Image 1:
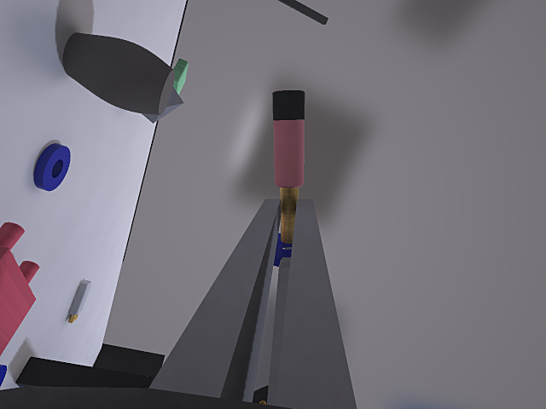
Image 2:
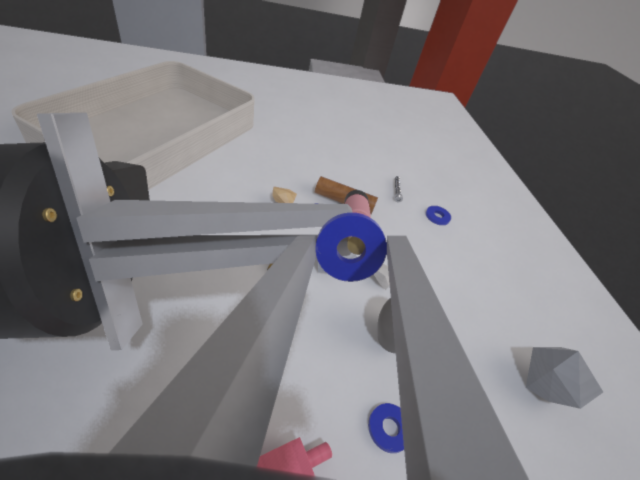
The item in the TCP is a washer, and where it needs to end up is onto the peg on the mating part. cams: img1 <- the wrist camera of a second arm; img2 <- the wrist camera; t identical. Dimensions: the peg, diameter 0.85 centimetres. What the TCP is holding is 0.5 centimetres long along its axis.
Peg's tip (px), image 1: (289, 239)
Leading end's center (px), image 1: (289, 244)
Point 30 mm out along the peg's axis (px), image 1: (290, 294)
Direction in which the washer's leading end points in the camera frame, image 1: [-0.03, -0.94, -0.33]
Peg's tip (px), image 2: (358, 244)
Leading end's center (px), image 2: (350, 245)
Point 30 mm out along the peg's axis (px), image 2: (359, 281)
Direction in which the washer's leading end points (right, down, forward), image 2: [0.03, -0.36, 0.93]
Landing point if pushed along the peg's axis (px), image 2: (350, 244)
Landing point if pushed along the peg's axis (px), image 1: (289, 242)
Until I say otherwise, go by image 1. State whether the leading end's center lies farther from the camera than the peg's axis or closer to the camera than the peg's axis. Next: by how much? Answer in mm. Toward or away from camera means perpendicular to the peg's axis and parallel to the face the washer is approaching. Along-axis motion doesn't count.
Closer, 2.9 mm
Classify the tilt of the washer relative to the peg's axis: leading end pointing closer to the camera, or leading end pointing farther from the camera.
Closer
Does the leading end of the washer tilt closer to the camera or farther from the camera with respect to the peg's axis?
Closer
